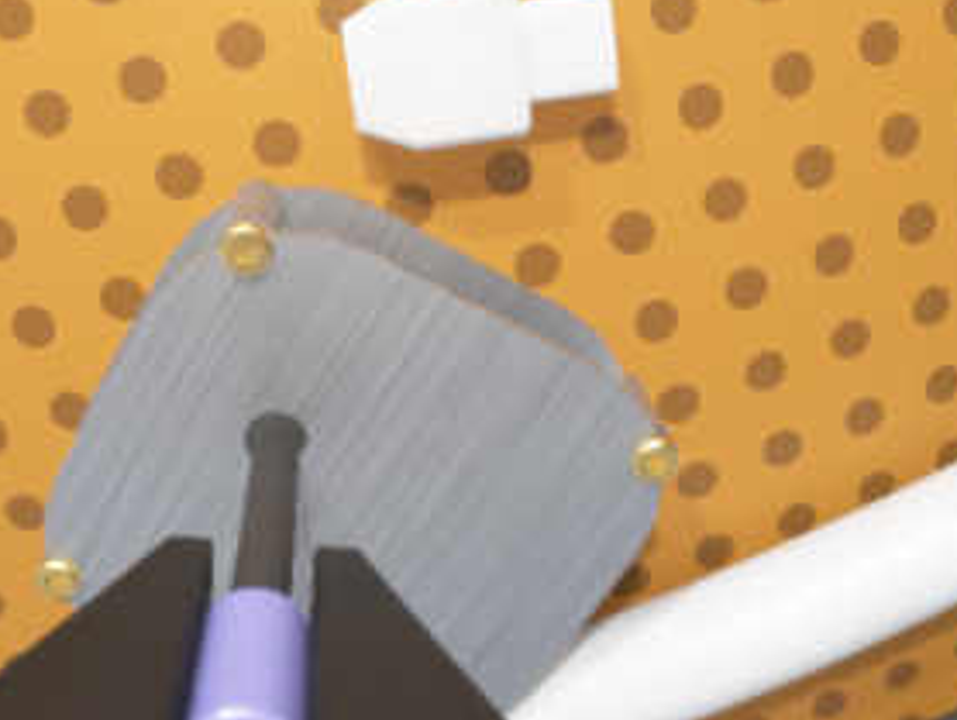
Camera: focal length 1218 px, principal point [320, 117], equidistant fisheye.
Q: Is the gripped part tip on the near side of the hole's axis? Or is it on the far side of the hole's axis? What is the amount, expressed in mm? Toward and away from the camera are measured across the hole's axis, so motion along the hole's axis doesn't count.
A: 2 mm to the far side
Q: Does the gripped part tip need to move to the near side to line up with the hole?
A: yes
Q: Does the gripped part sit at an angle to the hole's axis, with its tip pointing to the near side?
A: no
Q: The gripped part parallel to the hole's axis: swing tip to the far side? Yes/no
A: no
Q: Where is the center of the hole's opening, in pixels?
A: [275, 440]
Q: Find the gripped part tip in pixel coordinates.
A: [275, 462]
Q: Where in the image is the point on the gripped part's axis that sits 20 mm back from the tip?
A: [265, 547]
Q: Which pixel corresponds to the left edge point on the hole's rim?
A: [243, 437]
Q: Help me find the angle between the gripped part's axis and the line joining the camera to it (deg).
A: 22.7
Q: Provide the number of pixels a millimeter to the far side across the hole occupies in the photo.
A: 8.5
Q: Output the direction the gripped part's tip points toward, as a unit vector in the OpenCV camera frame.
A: [0.01, -0.11, 0.99]
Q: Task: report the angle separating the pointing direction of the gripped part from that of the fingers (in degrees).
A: 8.7
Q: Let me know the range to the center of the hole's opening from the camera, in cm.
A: 12.7 cm
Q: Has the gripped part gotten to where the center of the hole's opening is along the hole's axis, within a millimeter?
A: yes
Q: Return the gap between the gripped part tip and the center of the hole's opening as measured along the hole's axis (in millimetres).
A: 0
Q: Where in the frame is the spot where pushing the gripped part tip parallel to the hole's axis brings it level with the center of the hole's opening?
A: [275, 460]
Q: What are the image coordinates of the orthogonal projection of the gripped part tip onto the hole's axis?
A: [275, 442]
